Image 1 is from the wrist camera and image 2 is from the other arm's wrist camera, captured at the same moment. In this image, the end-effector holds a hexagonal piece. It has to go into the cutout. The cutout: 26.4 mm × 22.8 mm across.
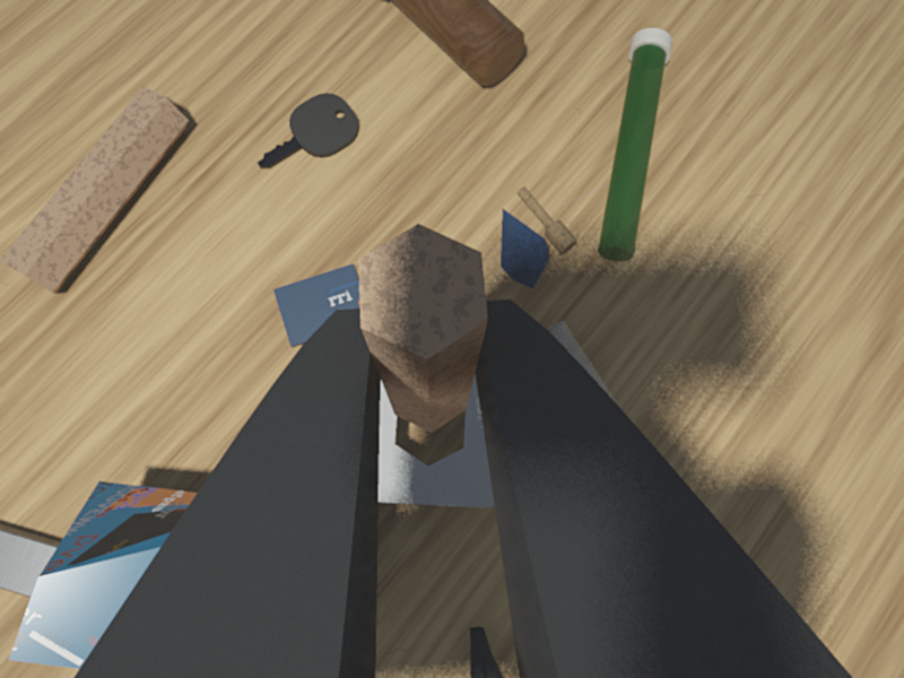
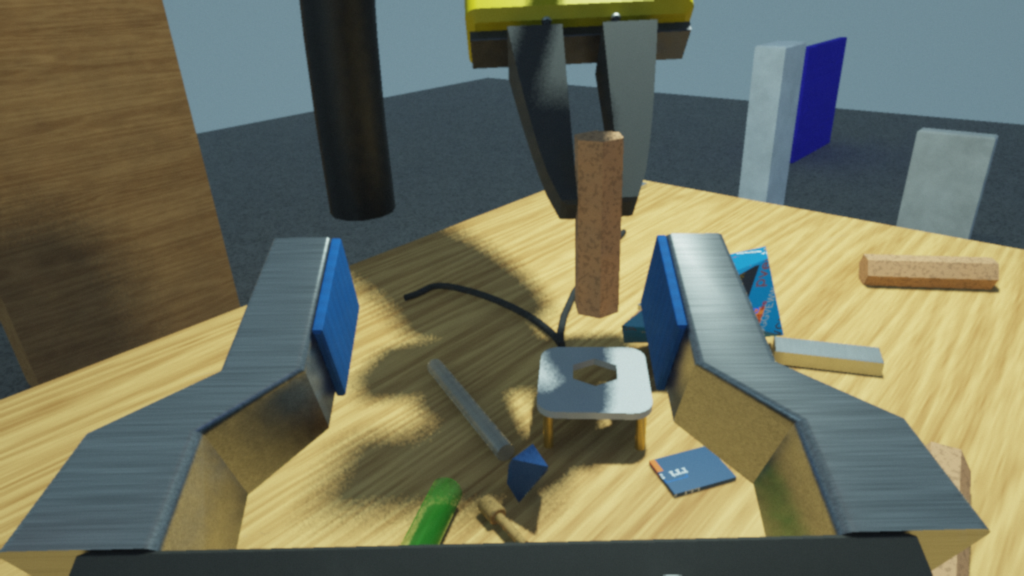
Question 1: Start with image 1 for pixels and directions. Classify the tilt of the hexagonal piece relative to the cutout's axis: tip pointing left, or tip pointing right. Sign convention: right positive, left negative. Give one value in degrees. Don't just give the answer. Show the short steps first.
Tip at [429, 391]
50 mm back along its center line: [426, 345]
If it were straight, that would be at [426, 345]
The difference has a component of 0.0 px left
At about 4.88 px/mm, that's 0.0 / 4.88 = 0.0 mm
Its top leans asin(0.0 / 50) = 0° that way
So: 0
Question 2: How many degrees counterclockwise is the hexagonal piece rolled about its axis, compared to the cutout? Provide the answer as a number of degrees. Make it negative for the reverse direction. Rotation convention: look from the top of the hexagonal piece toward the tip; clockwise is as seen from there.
7
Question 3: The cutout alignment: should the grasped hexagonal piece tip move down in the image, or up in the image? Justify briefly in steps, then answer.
Tip at [429, 391], cutout at [430, 426]
Gap along the axis ≈ 39.4 mm
Pushed straight in, it lands at [430, 414]
Its miss has a component of 11.3 px up in the image
Scale that way ≈ 3.01 px/mm
Offset = 11.3 / 3.01 = 3.8 mm
So: Down
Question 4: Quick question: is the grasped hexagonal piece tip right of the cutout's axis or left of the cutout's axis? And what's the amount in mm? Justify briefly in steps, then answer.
Tip at [429, 391], cutout at [430, 426]
Gap along the axis ≈ 39.4 mm
Pushed straight in, it lands at [430, 414]
Its miss has a component of 0.2 px left
Scale that way ≈ 3.02 px/mm
Offset = 0.2 / 3.02 = 0.1 mm
So: 0.1 mm left
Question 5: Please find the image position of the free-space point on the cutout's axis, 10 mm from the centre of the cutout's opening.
[430, 421]
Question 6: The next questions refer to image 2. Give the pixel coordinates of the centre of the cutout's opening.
[594, 371]
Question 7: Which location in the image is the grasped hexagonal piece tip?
[596, 307]
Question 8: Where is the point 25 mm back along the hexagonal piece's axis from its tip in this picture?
[597, 260]
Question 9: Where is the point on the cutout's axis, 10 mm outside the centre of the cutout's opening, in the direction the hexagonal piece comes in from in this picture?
[595, 355]
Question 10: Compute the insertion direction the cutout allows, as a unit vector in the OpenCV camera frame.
[0.04, 0.90, 0.44]
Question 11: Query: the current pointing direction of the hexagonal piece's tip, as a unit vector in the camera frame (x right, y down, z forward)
[0.04, 0.90, 0.44]
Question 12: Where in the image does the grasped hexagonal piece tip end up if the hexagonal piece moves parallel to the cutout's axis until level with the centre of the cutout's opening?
[595, 375]
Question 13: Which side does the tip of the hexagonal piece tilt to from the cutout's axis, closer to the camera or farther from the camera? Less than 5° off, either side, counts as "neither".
neither
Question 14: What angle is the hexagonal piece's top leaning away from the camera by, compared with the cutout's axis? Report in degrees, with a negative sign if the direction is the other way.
0
